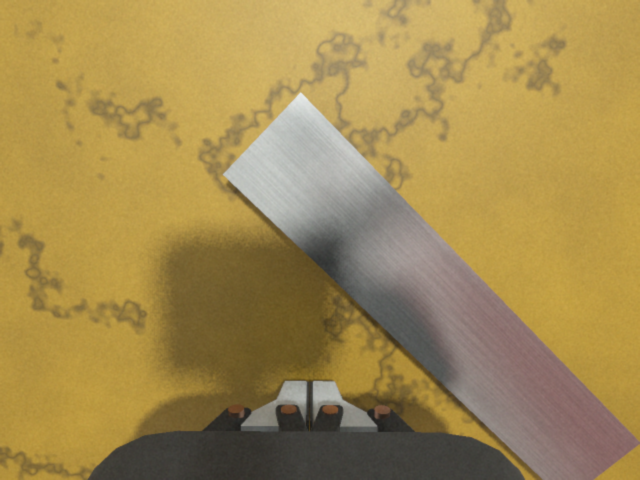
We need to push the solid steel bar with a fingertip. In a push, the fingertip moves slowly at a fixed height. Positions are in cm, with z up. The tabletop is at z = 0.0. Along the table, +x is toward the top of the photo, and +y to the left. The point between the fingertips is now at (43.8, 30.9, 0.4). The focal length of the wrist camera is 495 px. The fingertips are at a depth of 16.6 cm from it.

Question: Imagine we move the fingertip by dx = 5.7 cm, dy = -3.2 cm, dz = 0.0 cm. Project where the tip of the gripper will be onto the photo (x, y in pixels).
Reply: (410, 243)

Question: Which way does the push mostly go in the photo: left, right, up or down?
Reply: up

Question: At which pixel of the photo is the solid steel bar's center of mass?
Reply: (440, 308)

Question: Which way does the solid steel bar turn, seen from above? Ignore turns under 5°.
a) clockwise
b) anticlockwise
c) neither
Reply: a

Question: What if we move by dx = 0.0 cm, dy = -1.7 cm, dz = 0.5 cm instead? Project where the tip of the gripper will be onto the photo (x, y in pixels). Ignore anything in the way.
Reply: (362, 417)
